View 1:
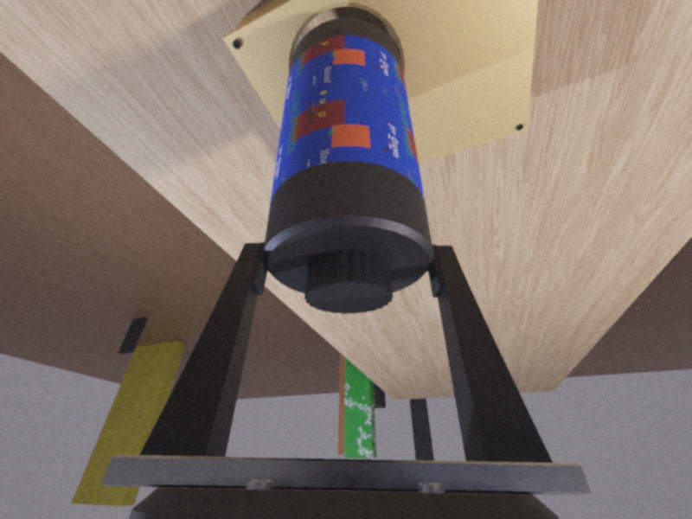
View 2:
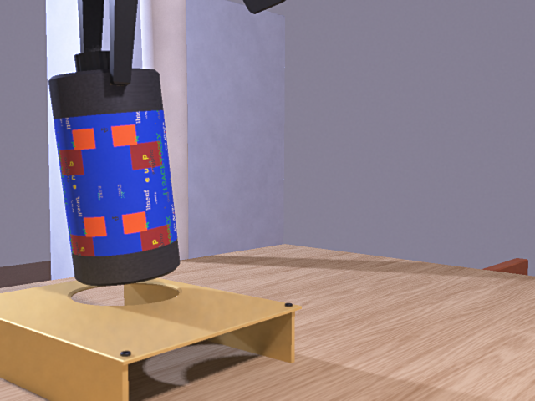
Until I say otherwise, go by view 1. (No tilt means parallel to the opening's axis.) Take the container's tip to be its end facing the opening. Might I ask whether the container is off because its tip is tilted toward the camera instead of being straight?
Yes
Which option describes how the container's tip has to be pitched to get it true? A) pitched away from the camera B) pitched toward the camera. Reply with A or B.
A
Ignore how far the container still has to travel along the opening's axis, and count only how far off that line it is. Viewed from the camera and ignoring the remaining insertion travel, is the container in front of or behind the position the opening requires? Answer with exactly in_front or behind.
in_front
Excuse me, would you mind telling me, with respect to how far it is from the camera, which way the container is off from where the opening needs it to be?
Too near the camera
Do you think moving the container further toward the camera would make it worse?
Yes
